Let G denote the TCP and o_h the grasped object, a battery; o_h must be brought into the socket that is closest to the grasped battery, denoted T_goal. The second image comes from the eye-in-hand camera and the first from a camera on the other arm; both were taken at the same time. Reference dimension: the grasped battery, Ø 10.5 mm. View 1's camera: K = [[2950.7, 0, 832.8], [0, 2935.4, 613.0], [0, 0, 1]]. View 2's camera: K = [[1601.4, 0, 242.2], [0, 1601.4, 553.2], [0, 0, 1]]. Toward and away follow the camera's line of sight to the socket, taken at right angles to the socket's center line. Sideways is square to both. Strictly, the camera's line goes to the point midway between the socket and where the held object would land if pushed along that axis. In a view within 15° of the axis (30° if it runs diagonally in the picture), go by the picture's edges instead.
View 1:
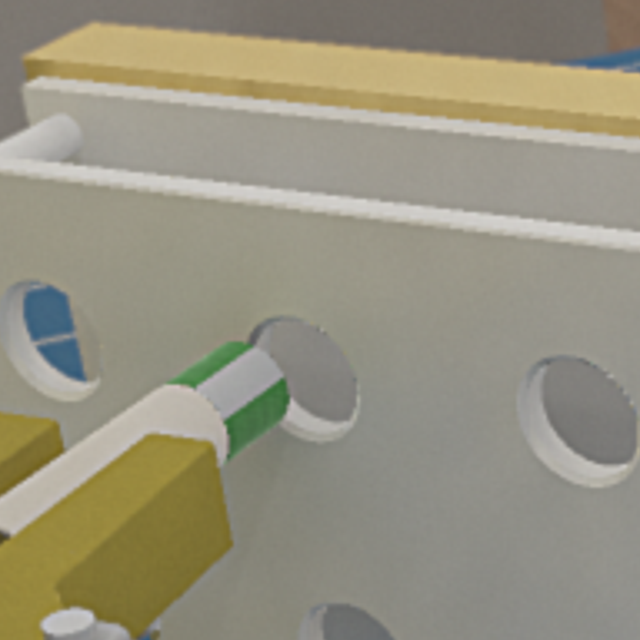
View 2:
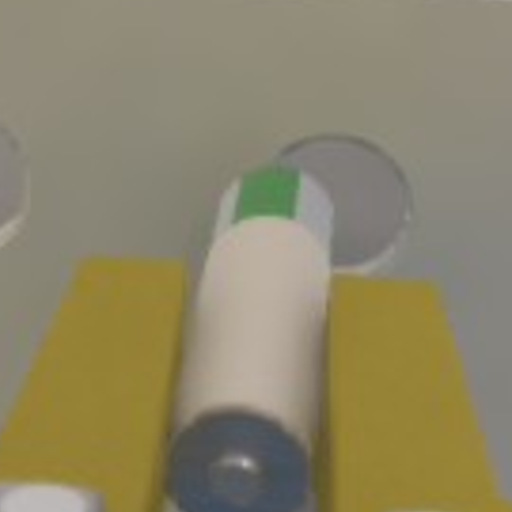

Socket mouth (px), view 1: x=301, y=379
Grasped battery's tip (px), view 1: x=250, y=384
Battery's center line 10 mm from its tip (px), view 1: x=197, y=422
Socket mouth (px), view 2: x=332, y=214
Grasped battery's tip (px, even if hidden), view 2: x=276, y=221
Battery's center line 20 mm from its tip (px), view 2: x=261, y=318
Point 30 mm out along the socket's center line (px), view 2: x=302, y=364
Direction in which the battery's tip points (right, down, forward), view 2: [0.08, -0.56, 0.83]
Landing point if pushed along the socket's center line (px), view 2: x=279, y=209
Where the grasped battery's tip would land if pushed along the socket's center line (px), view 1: x=265, y=373
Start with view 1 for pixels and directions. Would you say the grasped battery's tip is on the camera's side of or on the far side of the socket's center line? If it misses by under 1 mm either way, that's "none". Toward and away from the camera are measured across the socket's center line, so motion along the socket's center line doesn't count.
Far side
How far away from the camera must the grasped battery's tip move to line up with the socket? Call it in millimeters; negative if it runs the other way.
-4
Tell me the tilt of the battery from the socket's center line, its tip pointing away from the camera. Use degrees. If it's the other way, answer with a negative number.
2
